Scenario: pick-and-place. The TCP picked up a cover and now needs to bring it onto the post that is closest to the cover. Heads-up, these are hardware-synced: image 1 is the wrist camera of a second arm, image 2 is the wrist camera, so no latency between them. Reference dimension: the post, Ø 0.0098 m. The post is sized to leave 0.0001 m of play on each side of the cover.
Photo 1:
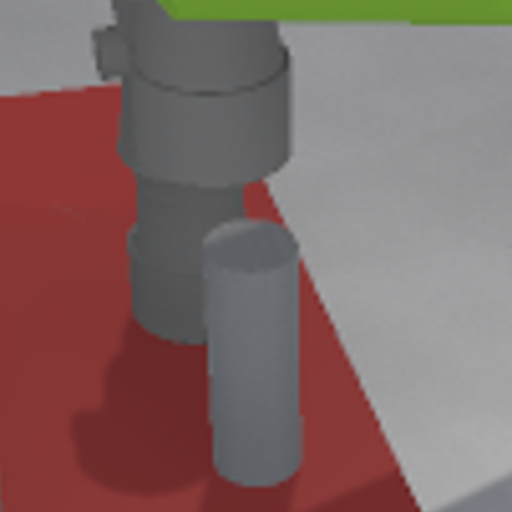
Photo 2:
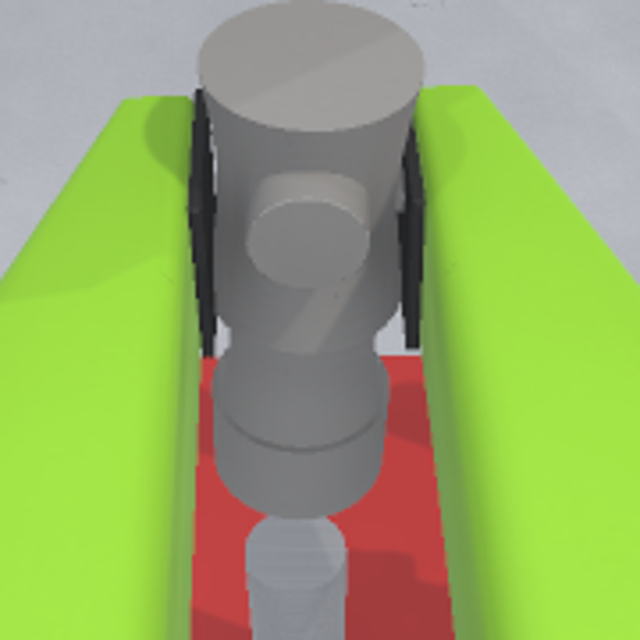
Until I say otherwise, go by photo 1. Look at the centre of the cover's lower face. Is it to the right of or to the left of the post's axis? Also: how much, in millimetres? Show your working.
Leading end at (214, 150), post at (250, 245)
Gap along the axis ≈ 11.1 mm
Pushed straight on, it lands at (219, 246)
Its miss has a component of 30.9 px to the left
Scale that way ≈ 9.81 px/mm
Offset = 30.9 / 9.81 = 3.1 mm
Final answer: 3.1 mm left
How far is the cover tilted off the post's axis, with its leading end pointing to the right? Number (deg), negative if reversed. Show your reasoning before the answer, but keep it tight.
Leading end at (214, 150)
10 mm back along its center line: (209, 55)
If it were straight, that would be at (210, 57)
The difference has a component of 1.1 px to the left
At about 10.56 px/mm, that's 1.1 / 10.56 = 0.1 mm
Its top leans asin(0.1 / 10) = 1° that way, so its leading end points to the right
Final answer: +1
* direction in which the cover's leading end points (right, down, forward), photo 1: [-0.04, 0.73, 0.68]
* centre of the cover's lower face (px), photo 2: (298, 454)
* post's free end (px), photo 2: (295, 550)
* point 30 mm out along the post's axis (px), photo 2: (285, 336)
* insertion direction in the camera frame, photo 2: [0.04, 0.76, 0.65]
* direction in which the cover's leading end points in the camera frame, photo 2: [0.00, 0.76, 0.65]
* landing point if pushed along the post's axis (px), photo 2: (301, 524)
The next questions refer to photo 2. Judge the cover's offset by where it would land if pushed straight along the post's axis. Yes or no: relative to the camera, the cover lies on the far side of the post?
Yes
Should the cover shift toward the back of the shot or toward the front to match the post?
Toward the front
